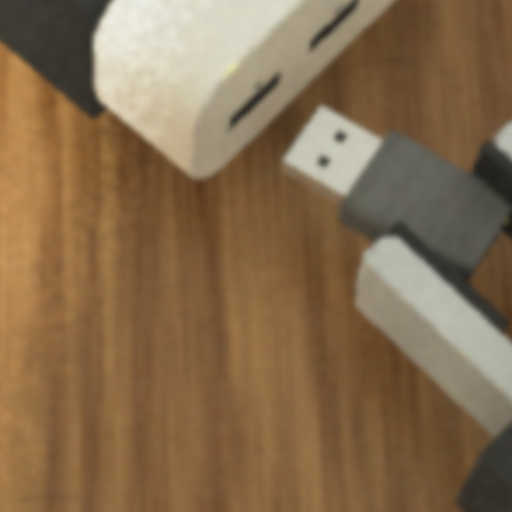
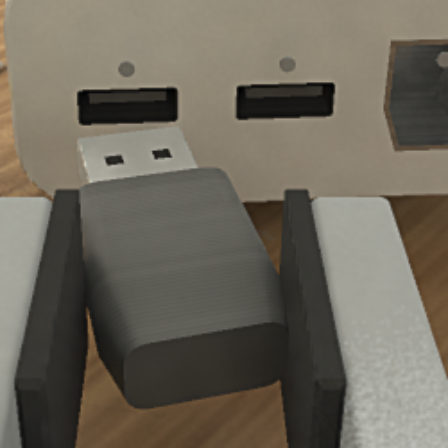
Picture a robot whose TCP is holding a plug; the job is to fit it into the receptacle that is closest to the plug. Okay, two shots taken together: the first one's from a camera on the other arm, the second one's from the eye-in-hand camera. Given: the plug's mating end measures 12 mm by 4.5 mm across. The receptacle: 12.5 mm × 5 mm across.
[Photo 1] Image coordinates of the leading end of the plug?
(300, 137)

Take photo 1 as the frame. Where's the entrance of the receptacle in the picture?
(254, 100)

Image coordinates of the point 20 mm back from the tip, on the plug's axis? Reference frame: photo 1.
(406, 199)

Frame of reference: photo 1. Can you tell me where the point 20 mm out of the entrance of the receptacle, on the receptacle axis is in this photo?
(347, 176)

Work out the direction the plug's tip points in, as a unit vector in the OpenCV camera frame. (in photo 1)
[-0.85, -0.51, 0.15]

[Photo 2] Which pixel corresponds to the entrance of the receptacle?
(127, 106)

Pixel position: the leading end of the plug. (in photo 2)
(129, 147)

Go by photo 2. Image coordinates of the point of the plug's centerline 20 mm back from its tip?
(167, 253)

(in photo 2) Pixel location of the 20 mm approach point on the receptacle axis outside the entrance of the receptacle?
(130, 198)

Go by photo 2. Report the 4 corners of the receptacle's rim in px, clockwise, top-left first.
(76, 90), (177, 86), (178, 122), (78, 125)

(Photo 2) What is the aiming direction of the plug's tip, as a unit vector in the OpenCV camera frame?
[-0.24, -0.45, 0.86]

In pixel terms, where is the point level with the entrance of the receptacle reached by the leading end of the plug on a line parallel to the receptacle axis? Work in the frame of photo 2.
(127, 105)

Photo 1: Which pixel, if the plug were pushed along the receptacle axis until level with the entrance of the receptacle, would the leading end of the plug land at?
(254, 100)

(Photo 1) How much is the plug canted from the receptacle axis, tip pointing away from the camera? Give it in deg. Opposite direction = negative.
-4

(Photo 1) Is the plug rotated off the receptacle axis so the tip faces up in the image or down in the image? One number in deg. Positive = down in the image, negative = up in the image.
9

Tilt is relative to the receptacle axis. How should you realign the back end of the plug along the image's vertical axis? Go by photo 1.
Tilt it down

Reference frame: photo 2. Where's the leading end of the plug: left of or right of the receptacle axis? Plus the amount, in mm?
0.0 mm
